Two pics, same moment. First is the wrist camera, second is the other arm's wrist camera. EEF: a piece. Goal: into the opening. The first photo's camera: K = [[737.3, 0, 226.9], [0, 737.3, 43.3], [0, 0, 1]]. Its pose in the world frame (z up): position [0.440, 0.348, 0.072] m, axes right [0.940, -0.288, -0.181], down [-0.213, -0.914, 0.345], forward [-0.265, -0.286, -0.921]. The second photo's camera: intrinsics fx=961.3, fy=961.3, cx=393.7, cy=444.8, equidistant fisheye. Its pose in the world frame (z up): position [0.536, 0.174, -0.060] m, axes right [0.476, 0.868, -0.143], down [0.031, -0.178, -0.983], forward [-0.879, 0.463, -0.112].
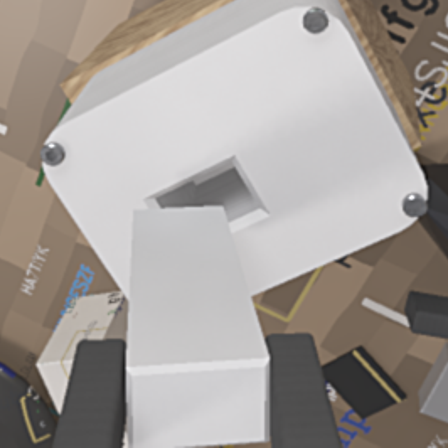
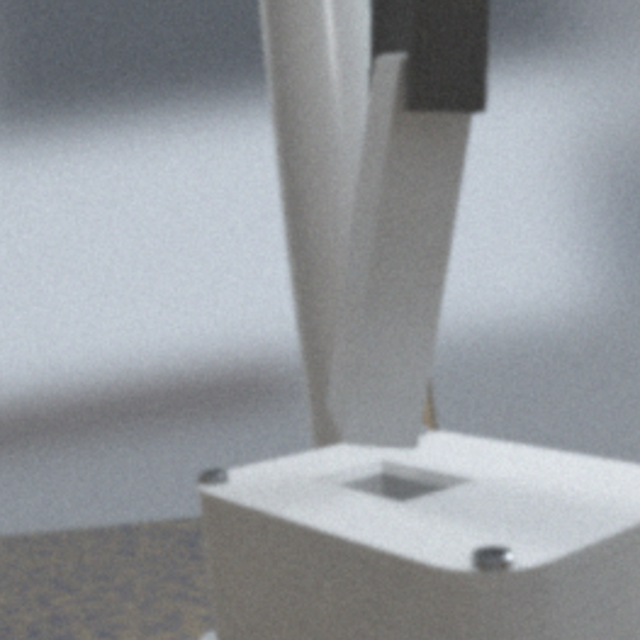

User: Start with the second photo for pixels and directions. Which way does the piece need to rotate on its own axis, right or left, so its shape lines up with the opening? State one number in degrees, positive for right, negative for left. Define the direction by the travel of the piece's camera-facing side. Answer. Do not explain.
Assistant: 28.9

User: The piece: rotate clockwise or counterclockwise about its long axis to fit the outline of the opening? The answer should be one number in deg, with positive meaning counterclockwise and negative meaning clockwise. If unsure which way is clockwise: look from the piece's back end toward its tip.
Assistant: 28.9

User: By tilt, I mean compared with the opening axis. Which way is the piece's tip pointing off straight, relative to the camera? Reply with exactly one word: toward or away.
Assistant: away

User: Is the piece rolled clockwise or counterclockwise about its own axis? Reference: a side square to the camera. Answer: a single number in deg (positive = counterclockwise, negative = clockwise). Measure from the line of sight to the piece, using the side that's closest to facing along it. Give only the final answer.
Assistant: 13.8

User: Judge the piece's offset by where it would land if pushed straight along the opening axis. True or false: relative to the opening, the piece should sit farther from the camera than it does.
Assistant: False

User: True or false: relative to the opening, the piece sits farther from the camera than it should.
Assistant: True

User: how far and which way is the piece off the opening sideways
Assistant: 3.6 mm left

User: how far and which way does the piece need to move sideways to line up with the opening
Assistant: 3.6 mm right
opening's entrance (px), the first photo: [206, 207]
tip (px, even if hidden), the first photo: [178, 233]
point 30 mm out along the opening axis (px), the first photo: [194, 275]
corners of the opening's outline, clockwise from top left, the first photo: [153, 202], [231, 164], [260, 212], [182, 248]
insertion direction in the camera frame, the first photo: [0.06, -0.29, 0.96]
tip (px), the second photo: [369, 428]
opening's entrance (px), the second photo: [391, 479]
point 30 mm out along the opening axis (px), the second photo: [383, 321]
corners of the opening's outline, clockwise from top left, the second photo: [323, 477], [381, 463], [462, 480], [403, 498]
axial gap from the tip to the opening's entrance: 9.0 mm
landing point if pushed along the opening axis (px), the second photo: [372, 473]
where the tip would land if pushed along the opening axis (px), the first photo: [182, 215]

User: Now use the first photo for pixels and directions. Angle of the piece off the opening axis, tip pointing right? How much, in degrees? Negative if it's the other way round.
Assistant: -7.8

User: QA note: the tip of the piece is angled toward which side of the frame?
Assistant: Left

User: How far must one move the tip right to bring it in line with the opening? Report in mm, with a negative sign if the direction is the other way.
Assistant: 5.5

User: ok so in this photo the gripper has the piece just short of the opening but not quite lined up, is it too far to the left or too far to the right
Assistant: too far to the left

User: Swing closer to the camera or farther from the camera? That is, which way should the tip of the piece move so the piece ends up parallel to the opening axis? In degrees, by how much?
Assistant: 11.2° closer
